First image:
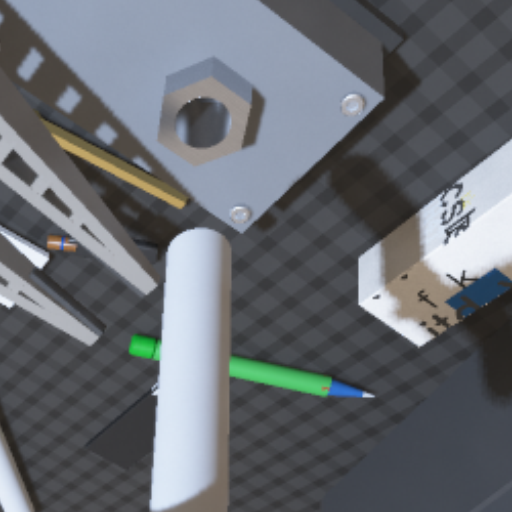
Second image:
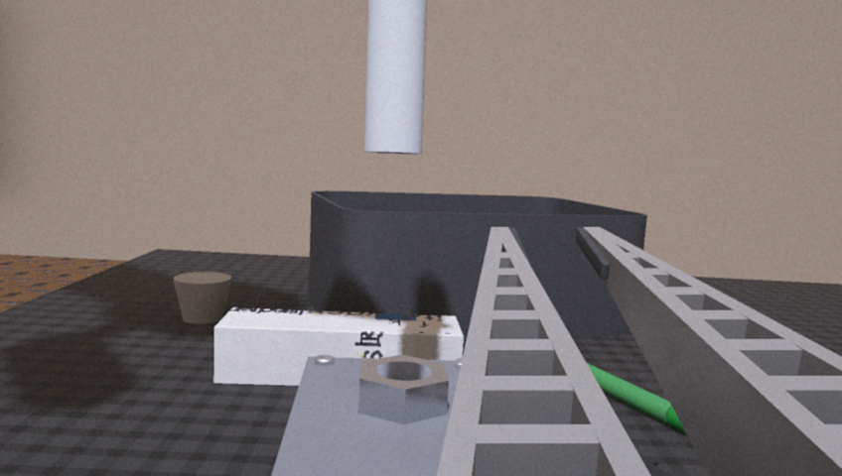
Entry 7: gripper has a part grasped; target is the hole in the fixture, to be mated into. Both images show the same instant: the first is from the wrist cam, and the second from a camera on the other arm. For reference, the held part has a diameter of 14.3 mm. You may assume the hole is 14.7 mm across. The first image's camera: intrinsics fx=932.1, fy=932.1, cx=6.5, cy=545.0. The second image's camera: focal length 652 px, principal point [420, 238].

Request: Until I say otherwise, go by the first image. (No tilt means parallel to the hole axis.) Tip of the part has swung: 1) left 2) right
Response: 1
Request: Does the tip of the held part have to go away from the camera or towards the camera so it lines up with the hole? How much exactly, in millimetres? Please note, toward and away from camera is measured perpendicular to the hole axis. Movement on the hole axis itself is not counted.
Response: Away, 4.3 mm
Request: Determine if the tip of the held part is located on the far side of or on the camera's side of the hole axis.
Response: Camera's side
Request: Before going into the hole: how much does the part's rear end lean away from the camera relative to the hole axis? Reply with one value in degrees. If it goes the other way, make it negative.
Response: 1.0
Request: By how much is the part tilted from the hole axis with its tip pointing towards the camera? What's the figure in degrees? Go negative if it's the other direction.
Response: 1.0
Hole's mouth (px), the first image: [202, 123]
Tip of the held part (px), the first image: [199, 253]
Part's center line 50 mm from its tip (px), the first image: [192, 425]
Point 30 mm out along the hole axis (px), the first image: [193, 195]
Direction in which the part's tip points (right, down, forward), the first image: [0.13, -0.85, 0.52]
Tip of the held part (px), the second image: [393, 152]
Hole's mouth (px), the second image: [403, 370]
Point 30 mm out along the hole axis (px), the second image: [409, 257]
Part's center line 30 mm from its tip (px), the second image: [396, 29]
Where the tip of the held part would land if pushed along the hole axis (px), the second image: [383, 369]
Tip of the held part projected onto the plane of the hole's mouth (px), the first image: [216, 108]
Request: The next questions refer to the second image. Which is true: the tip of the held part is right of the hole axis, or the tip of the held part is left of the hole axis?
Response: Left
